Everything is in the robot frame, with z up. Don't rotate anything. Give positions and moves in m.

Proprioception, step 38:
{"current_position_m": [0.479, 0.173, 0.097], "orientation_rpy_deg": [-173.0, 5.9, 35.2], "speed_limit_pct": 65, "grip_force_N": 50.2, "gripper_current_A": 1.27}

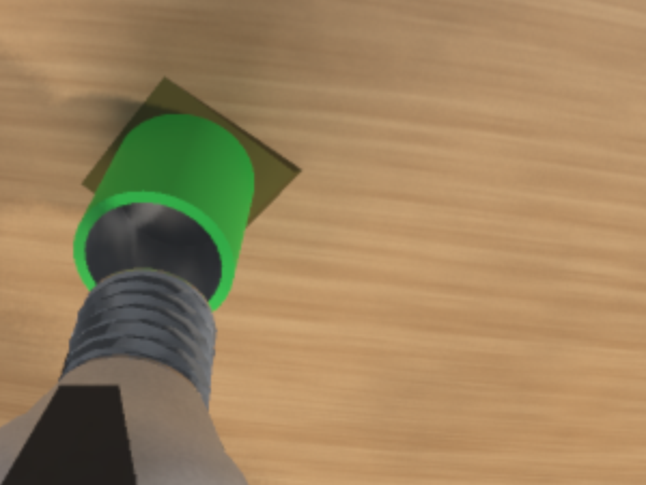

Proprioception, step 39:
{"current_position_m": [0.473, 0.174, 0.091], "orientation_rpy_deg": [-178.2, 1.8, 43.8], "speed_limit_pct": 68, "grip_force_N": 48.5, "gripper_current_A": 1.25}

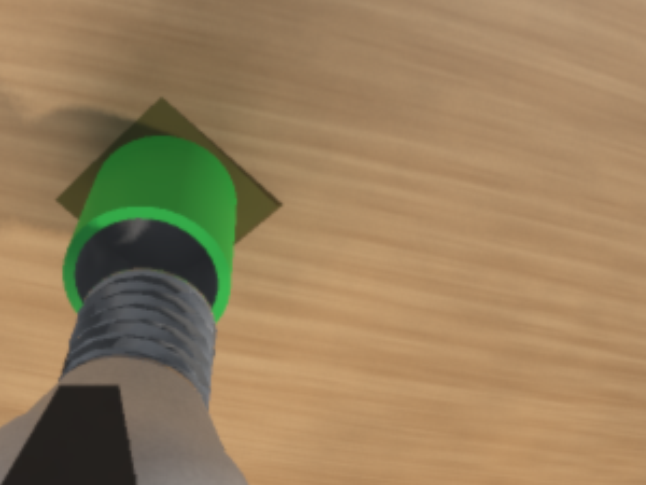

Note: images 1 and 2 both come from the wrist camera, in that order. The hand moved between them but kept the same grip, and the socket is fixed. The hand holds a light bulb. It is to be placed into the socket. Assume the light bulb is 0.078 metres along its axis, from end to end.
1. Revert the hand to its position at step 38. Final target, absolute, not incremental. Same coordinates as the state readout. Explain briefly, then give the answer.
Now at [0.473, 0.174, 0.091]
Move by [0.006, -0.001, 0.006]
x: 0.473 + 0.006 = 0.479
y: 0.174 - 0.001 = 0.173
z: 0.091 + 0.006 = 0.097
Final answer: [0.479, 0.173, 0.097]
